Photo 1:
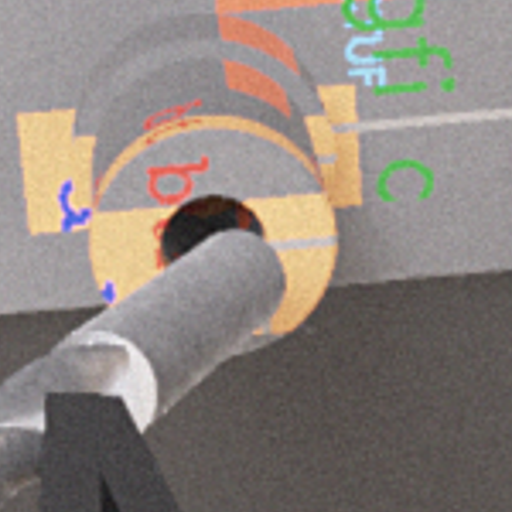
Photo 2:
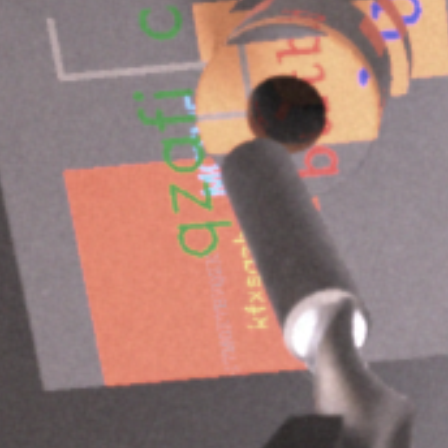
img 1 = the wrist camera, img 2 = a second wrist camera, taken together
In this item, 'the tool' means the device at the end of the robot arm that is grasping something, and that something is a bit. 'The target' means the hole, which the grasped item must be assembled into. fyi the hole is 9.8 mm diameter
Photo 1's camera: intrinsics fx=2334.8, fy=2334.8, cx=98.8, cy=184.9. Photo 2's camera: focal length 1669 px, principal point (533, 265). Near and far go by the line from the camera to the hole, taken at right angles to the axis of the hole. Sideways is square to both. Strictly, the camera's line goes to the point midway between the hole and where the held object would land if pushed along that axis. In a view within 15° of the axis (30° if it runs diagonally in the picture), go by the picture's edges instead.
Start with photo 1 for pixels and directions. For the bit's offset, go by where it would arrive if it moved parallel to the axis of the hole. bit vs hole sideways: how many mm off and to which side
2 mm, right
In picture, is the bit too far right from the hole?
Yes
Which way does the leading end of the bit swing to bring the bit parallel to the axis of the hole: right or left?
left
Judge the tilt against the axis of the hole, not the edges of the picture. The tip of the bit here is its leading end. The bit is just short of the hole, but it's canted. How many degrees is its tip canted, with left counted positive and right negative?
-17°
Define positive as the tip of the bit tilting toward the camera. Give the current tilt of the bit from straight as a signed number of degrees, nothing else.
-12
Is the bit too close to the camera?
Yes.
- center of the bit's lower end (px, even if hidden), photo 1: (240, 277)
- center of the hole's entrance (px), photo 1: (213, 246)
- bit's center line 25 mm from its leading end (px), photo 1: (149, 349)
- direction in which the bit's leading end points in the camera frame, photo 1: [0.32, -0.17, 0.93]
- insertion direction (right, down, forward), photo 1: [0.00, -0.34, 0.94]
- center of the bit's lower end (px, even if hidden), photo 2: (255, 169)
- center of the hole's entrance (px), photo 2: (286, 114)
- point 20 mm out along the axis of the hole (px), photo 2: (260, 160)
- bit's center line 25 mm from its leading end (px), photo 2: (302, 271)
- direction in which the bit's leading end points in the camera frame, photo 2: [-0.32, -0.46, 0.83]
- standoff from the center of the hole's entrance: 14 mm
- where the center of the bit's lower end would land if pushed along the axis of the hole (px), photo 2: (274, 136)
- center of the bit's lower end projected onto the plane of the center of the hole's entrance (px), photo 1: (231, 217)
